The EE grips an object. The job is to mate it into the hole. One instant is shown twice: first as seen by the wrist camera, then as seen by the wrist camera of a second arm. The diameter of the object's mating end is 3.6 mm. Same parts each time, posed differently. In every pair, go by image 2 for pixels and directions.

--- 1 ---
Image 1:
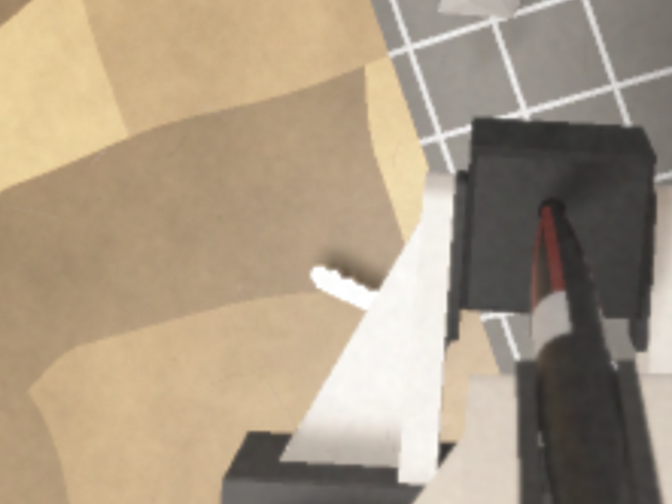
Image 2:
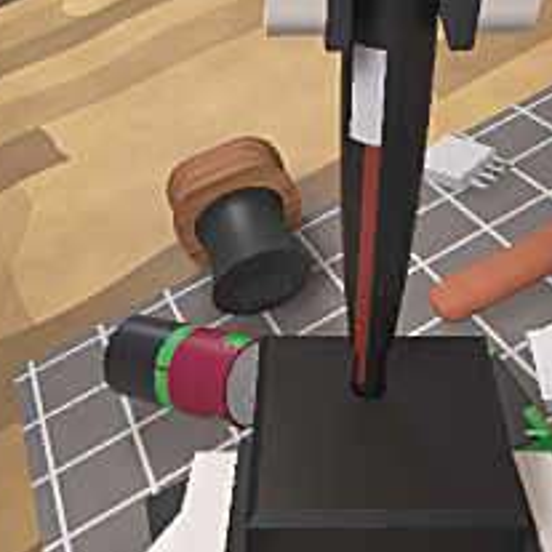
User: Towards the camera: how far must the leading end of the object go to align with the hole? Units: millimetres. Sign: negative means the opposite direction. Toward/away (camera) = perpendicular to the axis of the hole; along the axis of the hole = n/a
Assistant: 0.0

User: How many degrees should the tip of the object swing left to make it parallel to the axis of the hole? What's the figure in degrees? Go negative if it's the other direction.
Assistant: 0.0

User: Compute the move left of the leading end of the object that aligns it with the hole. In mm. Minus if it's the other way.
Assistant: 0.0

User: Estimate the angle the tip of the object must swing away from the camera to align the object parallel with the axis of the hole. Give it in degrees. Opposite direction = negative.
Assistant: 0.0

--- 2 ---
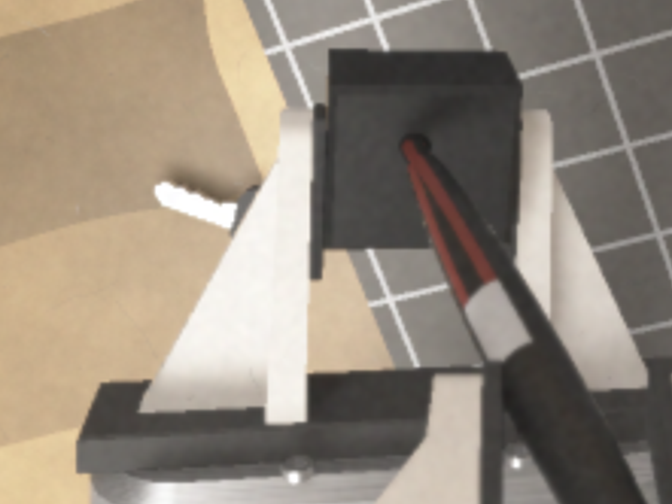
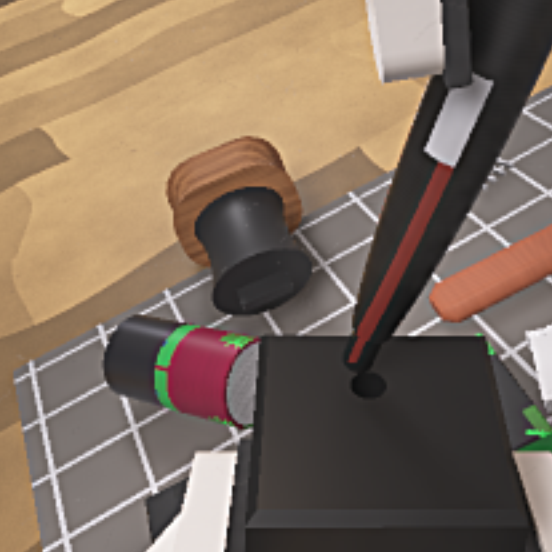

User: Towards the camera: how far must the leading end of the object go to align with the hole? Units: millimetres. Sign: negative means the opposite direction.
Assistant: +1.5

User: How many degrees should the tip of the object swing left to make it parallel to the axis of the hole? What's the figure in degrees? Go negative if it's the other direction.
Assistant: -13.7

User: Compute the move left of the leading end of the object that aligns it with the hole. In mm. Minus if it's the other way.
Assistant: -1.5

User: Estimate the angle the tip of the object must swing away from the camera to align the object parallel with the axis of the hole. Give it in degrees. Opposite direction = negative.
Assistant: -7.8

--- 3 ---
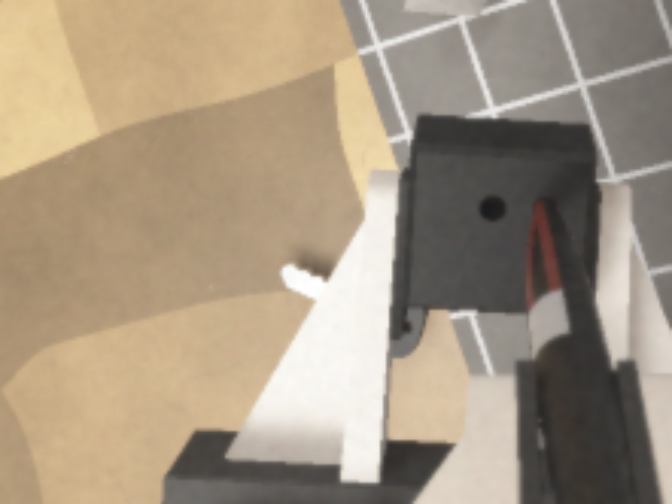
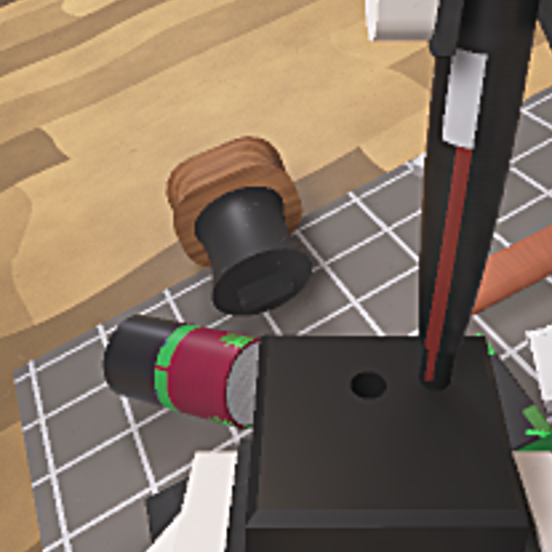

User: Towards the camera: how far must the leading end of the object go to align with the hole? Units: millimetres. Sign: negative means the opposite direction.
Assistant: +1.8

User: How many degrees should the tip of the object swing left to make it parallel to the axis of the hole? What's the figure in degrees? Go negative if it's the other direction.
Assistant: -1.5

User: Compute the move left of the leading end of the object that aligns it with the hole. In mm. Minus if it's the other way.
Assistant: +7.5

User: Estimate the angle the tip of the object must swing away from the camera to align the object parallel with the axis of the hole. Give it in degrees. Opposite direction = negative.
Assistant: -0.7

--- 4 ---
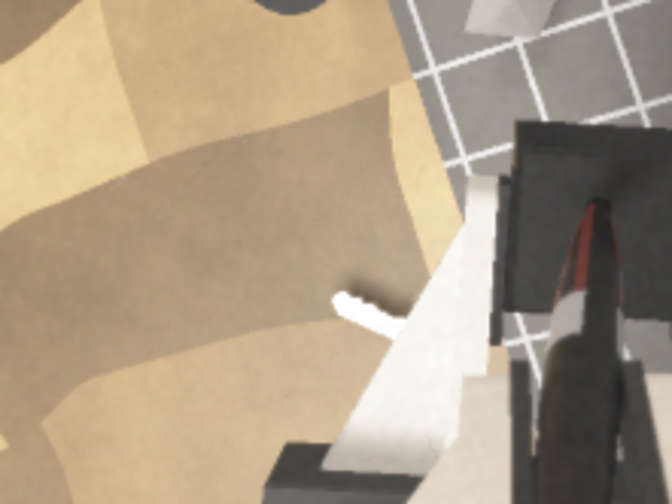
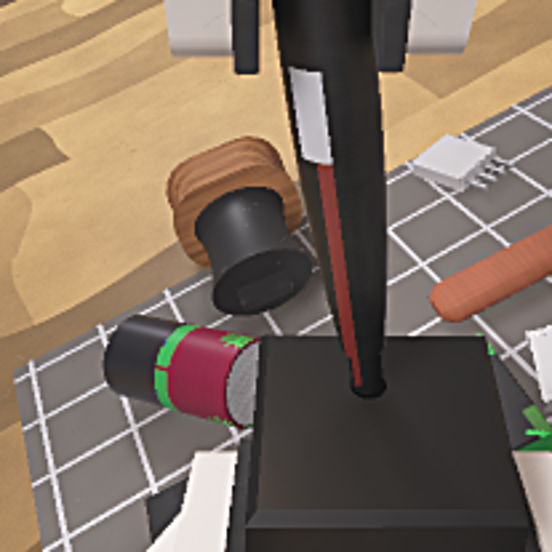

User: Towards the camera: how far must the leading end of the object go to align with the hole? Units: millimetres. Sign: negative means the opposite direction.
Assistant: 0.0

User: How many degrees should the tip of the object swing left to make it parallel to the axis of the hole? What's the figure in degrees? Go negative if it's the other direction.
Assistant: +6.9

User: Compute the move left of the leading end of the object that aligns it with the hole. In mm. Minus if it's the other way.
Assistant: -0.1

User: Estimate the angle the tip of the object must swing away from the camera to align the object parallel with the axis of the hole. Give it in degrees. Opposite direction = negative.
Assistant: -4.3

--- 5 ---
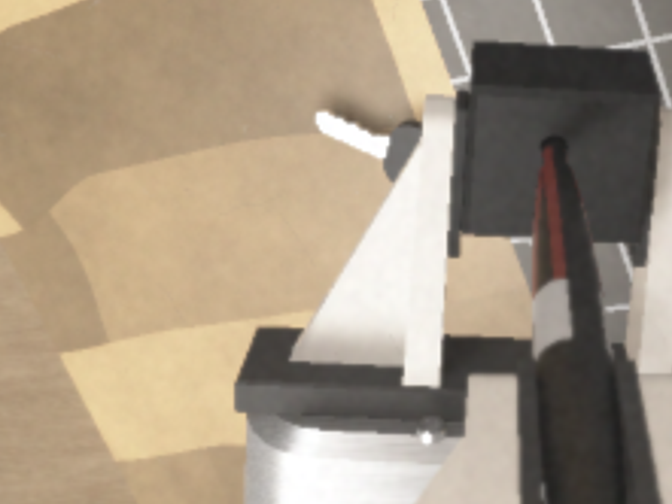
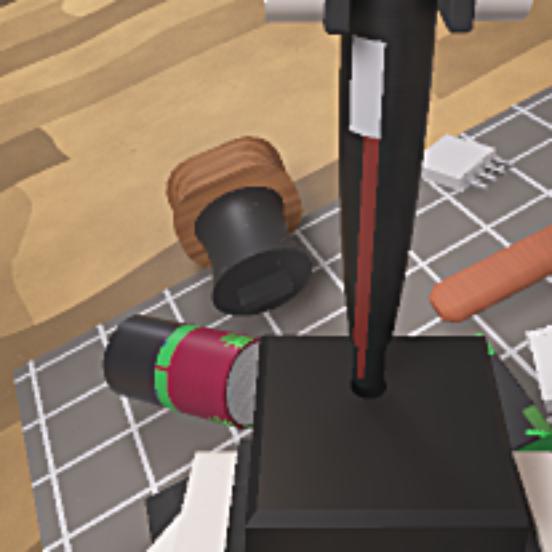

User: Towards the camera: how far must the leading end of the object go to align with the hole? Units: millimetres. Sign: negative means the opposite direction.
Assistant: +0.1

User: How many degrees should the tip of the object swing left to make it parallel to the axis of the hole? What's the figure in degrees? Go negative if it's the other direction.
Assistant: +0.1

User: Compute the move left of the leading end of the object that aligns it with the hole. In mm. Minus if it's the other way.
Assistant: -0.1

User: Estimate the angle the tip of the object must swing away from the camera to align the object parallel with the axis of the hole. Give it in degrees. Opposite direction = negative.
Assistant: 0.0
